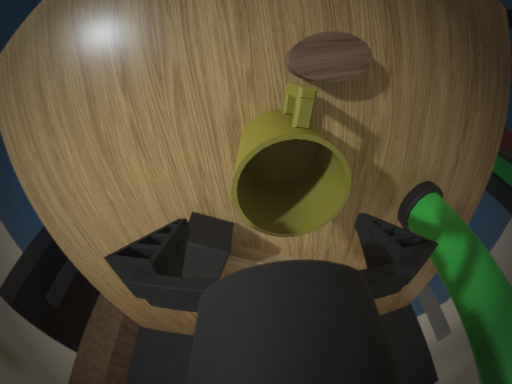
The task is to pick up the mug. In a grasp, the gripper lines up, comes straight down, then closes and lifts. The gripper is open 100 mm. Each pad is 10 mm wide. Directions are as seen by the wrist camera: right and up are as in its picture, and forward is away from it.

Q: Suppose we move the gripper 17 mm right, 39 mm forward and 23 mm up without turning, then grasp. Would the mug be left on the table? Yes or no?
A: No

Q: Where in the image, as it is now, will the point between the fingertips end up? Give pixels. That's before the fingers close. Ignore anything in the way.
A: [293, 185]
